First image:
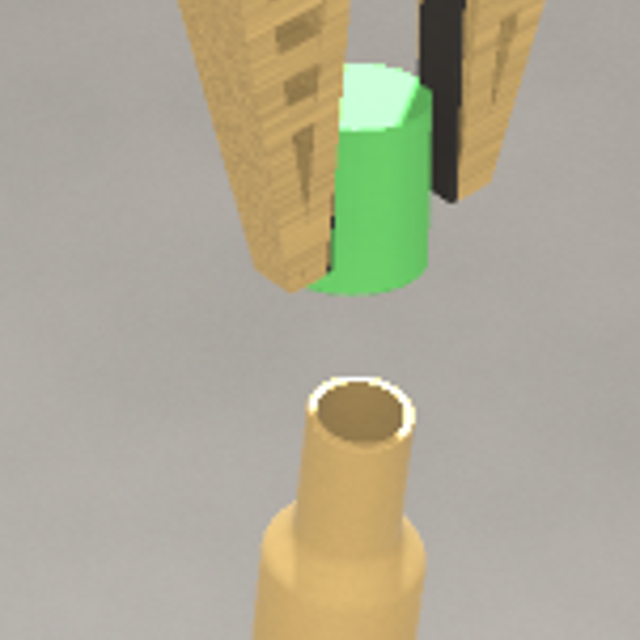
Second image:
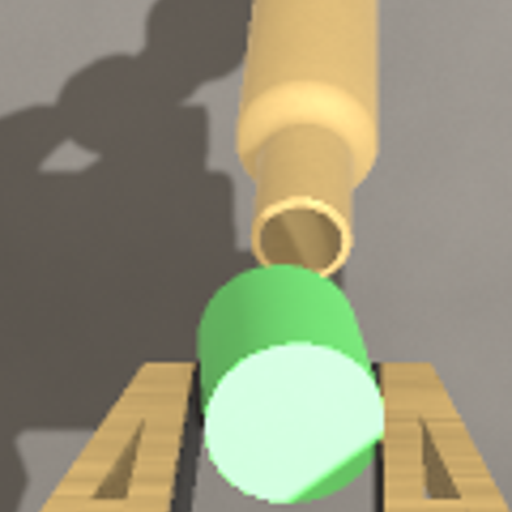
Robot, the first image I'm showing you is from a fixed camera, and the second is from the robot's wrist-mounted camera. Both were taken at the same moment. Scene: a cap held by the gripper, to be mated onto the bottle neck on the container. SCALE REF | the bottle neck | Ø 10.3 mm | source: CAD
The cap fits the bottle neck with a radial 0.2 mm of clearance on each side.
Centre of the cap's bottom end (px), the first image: [349, 261]
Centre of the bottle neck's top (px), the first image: [360, 412]
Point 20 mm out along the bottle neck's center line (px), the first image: [379, 256]
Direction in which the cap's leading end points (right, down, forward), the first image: [0.05, 0.91, 0.41]
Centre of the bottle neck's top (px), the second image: [301, 241]
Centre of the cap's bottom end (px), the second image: [278, 337]
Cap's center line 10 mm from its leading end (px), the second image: [287, 386]
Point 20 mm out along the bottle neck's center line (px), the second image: [293, 368]
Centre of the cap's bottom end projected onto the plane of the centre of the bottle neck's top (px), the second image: [286, 222]
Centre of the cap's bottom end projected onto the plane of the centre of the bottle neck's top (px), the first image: [332, 404]
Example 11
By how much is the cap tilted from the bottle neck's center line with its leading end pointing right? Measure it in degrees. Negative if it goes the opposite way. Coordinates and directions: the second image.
-6.6
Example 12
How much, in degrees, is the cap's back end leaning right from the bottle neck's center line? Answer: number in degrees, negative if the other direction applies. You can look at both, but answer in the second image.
6.6
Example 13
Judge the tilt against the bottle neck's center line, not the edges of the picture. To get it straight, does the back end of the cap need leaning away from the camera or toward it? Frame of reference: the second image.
Away from the camera
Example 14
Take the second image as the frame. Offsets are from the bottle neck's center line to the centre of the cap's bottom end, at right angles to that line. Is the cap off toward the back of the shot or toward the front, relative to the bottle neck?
Toward the front
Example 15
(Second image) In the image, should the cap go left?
No
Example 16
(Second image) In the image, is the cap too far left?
Yes
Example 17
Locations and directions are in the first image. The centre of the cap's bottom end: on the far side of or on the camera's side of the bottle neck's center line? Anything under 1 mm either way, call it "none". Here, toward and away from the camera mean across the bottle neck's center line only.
none
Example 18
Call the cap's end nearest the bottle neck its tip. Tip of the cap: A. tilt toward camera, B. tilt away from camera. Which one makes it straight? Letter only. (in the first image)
B
